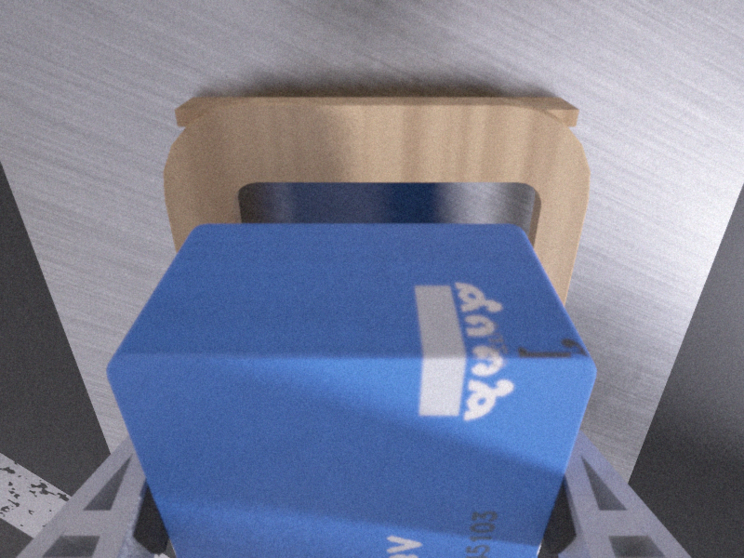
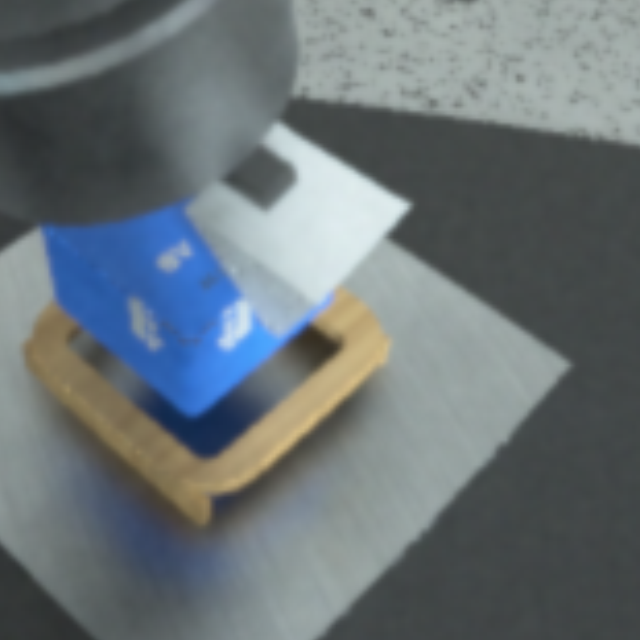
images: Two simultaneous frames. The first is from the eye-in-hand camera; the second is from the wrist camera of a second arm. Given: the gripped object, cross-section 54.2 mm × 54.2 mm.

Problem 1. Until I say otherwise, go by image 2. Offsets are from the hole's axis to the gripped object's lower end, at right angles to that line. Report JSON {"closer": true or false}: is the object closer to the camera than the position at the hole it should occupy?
{"closer": false}
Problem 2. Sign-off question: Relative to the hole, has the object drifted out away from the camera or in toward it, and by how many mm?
Out away from the camera, 3.6 mm
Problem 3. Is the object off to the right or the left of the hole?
It's off to the left.
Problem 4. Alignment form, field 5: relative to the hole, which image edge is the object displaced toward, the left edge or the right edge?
Left edge
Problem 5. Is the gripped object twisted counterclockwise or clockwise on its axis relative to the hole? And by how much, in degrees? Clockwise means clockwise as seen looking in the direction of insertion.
0.0 degrees
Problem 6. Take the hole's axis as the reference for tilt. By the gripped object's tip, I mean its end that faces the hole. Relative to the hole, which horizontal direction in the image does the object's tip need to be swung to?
Left
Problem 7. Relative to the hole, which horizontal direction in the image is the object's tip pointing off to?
Right
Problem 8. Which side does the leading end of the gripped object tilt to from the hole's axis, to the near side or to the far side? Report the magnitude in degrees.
Far side, 1.9 degrees
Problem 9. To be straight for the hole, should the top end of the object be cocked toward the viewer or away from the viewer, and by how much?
Away from the viewer, 1.9°
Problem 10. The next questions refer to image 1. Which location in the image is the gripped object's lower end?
(359, 352)
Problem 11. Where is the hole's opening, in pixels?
(385, 313)
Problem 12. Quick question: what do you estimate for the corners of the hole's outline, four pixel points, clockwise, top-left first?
(229, 182), (545, 182), (504, 412), (263, 412)
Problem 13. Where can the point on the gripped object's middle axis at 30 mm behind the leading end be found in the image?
(355, 498)
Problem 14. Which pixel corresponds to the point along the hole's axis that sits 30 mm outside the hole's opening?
(389, 420)
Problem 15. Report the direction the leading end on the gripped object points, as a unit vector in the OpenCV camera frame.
[0.00, -0.55, 0.84]
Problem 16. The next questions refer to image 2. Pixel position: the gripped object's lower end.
(193, 298)
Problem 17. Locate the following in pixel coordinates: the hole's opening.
(206, 340)
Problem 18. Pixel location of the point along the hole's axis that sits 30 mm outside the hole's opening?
(208, 265)
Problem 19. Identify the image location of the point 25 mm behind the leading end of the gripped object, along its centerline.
(191, 233)
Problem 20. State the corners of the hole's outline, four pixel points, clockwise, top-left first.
(58, 339), (205, 235), (352, 341), (206, 467)
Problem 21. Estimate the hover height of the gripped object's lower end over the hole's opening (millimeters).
13.2 mm
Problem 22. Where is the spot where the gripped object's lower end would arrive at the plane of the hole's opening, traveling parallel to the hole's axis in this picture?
(193, 330)
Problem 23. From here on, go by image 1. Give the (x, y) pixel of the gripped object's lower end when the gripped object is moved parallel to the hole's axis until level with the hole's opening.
(360, 312)
